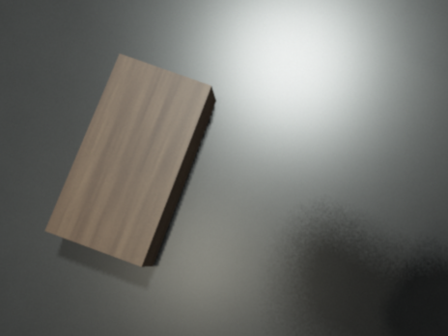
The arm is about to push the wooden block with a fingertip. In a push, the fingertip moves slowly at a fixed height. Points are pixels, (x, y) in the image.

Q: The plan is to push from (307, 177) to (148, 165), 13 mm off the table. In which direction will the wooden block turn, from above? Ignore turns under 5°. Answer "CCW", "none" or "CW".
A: none
